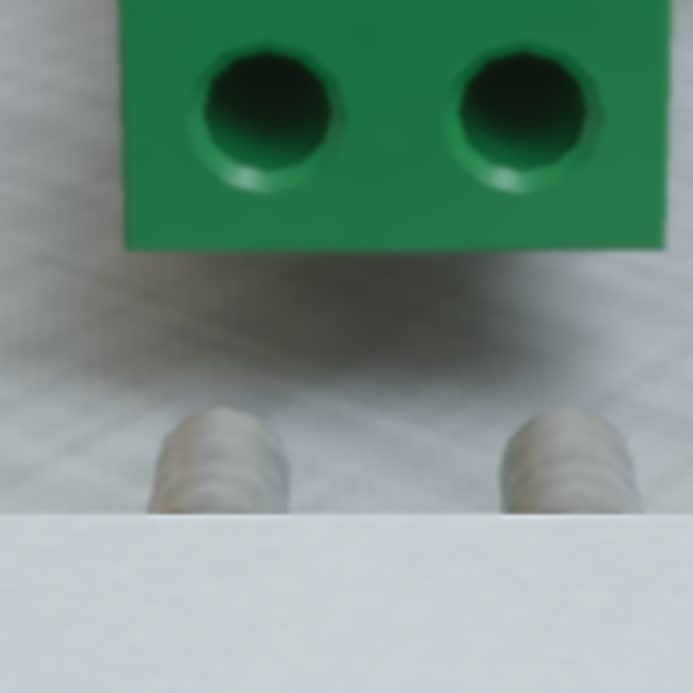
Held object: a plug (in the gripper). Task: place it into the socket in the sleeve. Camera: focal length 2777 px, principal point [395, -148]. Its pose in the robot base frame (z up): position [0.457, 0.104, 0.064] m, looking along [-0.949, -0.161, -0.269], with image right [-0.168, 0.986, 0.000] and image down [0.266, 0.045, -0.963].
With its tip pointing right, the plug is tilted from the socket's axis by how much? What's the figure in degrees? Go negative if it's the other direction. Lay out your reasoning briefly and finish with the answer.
Tip at [394, 470]
10 mm back along its center line: [395, 624]
If it were straight, that would be at [394, 624]
The difference has a component of 0.2 px right
At about 31.84 px/mm, that's 0.2 / 31.84 = 0.0 mm
Its back end leans asin(0.0 / 10) = 0° that way
Answer: 0

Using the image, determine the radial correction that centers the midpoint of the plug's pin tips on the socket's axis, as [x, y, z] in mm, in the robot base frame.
[0.0, 0.0, -0.1]

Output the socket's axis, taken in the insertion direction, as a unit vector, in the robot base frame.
[-0.99, -0.17, 0.00]

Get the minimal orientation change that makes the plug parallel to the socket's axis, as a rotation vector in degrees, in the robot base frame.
[0, 0, 0]

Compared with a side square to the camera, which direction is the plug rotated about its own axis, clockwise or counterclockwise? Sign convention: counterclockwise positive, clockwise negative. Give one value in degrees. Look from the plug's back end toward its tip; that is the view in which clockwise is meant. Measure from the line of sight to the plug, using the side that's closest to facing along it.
0

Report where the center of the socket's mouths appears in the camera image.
[395, 117]

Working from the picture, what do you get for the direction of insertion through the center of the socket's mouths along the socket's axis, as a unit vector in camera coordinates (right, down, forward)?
[0.00, -0.27, 0.96]

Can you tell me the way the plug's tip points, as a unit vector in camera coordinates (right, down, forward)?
[0.00, -0.27, 0.96]

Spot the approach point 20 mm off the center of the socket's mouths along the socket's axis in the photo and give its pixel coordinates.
[395, 299]

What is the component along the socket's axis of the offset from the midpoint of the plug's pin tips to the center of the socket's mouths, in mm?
34.2 mm

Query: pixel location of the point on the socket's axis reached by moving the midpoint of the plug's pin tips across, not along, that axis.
[395, 472]

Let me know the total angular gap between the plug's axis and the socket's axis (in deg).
0°
